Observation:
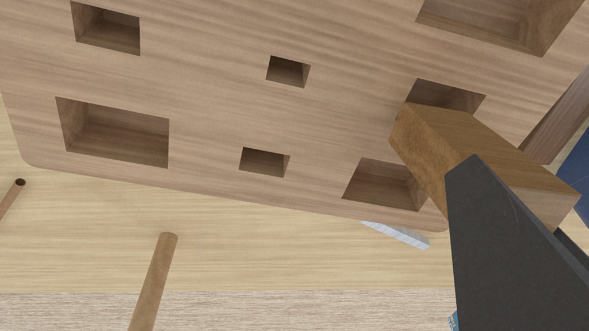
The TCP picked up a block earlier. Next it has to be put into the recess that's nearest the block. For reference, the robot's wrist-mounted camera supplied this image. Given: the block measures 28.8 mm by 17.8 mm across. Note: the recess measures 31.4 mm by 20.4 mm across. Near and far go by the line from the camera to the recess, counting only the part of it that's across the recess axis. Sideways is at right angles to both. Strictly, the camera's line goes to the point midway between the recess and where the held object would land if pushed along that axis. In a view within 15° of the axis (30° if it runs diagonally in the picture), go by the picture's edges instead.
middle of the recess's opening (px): x=439, y=108
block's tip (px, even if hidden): x=426, y=126
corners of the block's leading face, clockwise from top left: x=403, y=102, x=465, y=112, x=447, y=148, x=388, y=139
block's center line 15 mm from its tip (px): x=444, y=143
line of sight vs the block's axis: 37°
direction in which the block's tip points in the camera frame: [-0.12, -0.53, 0.84]
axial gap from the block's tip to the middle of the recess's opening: 6 mm
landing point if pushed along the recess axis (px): x=422, y=118
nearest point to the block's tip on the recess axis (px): x=444, y=116

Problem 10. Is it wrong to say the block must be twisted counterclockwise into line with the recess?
Yes

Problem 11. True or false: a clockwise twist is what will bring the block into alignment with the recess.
True

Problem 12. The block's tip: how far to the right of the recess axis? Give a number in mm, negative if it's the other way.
-8

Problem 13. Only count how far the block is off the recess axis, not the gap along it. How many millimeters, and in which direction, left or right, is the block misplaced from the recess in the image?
8 mm, left

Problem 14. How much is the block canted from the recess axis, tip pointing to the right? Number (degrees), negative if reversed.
-10

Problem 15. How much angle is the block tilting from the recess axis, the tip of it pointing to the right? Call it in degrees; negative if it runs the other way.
-10

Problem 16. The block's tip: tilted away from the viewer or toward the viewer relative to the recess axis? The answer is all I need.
away

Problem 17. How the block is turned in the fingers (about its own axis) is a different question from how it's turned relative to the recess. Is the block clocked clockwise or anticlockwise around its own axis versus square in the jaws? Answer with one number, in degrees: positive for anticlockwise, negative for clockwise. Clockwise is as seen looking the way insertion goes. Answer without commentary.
26
